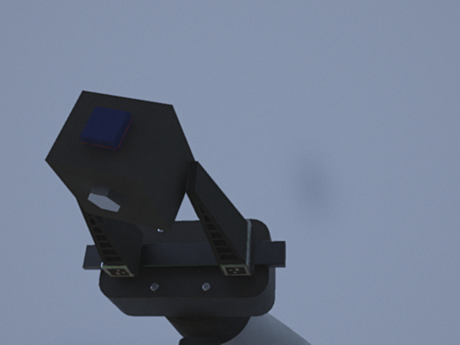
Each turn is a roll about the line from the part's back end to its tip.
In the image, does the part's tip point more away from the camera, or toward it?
Toward
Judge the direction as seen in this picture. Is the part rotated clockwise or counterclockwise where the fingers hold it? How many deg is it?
Clockwise, 15 degrees
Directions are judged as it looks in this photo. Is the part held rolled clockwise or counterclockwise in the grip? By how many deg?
Clockwise, 15 degrees
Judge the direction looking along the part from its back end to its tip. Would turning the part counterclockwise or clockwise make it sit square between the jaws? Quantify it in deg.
Clockwise, 15 degrees
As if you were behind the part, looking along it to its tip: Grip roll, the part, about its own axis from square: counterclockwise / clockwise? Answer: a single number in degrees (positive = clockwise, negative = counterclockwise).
-15
